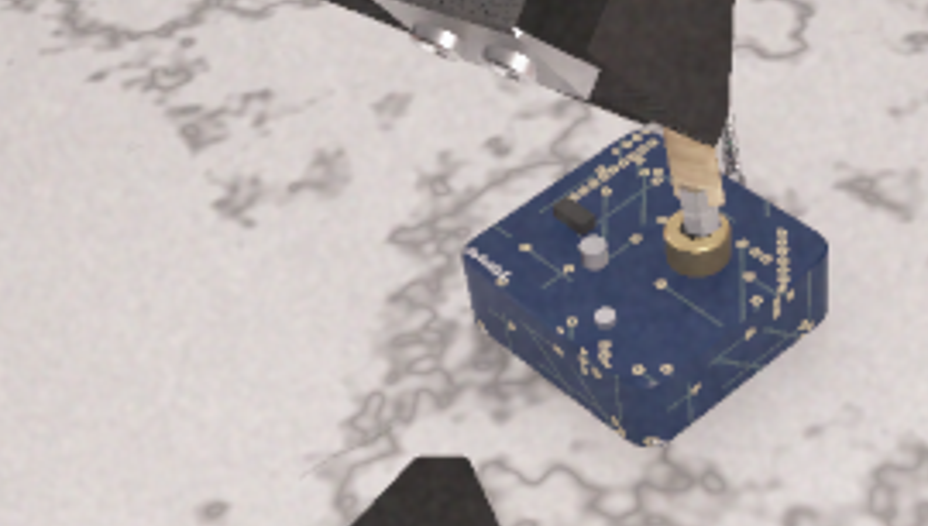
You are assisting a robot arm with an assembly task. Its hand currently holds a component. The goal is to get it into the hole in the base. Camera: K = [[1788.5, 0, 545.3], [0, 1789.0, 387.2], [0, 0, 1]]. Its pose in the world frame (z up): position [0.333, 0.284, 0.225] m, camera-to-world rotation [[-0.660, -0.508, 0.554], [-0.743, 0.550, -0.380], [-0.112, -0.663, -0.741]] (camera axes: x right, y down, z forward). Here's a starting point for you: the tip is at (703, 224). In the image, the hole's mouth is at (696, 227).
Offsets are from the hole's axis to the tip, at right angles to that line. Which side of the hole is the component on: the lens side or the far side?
the lens side
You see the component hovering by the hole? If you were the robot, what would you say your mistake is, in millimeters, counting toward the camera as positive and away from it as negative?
+19.9 mm
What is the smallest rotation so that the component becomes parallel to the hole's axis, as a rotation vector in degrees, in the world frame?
[0, -7, 0]
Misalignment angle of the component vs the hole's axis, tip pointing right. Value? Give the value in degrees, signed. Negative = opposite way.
5
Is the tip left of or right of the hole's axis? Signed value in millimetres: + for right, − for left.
1.1
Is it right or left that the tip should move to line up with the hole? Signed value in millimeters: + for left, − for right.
1.1
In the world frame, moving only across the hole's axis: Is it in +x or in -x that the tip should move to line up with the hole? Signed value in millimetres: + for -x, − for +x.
-15.5
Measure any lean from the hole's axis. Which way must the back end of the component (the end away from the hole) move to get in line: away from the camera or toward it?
Toward it
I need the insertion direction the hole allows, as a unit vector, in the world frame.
[0.00, 0.00, -1.00]
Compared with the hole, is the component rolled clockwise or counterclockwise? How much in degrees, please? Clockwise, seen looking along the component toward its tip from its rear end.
Hard to tell from this view: somewhere between 7° counterclockwise and 39° counterclockwise. I'd look again from closer, or from another side.
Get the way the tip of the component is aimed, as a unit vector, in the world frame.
[-0.12, 0.00, -0.99]
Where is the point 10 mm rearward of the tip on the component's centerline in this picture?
(694, 170)
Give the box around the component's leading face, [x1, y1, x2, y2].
[686, 212, 721, 236]
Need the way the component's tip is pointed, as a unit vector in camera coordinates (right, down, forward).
[0.19, 0.72, 0.67]
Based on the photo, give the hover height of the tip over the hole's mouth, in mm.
19.2
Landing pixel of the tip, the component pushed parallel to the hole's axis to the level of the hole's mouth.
(709, 313)
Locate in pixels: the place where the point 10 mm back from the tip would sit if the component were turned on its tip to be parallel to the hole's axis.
(700, 174)
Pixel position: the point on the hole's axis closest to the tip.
(690, 137)
